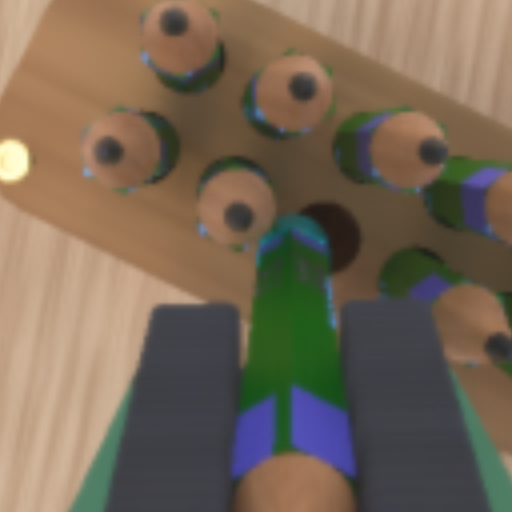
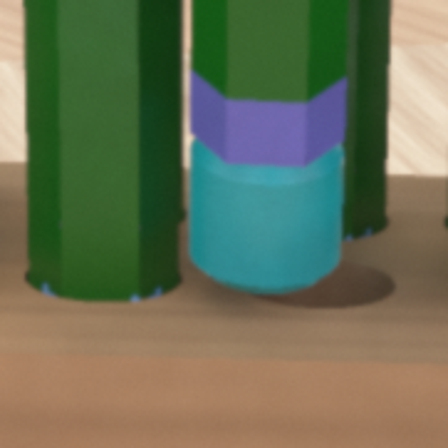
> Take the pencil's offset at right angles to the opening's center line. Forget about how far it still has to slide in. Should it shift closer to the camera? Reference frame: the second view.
No
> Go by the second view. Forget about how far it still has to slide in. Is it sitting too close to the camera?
Yes
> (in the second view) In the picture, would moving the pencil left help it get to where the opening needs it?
No
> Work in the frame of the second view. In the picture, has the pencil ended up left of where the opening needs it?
Yes
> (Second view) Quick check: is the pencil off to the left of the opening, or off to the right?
It's off to the left.
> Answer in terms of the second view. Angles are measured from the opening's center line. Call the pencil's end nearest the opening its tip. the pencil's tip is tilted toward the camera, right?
no
